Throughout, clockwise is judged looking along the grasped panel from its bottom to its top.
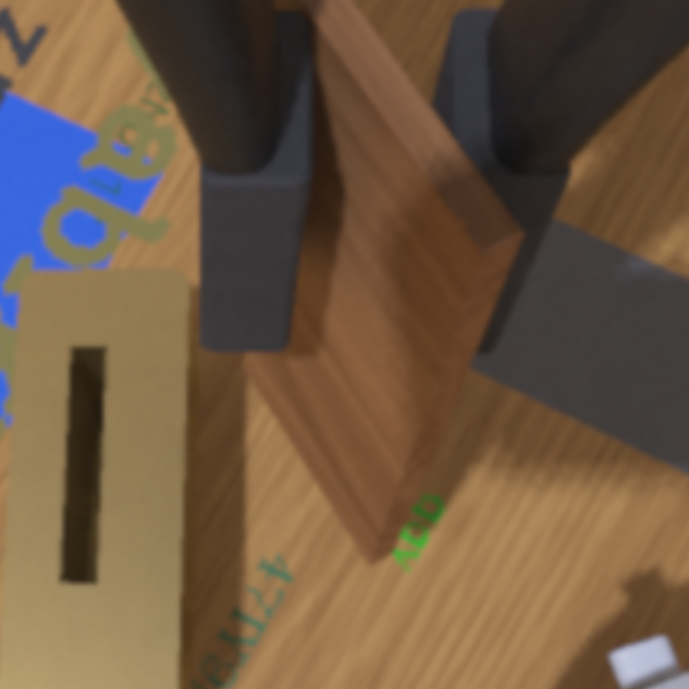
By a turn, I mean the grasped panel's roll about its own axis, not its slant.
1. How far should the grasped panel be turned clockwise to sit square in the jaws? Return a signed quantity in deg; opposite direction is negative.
-30.5
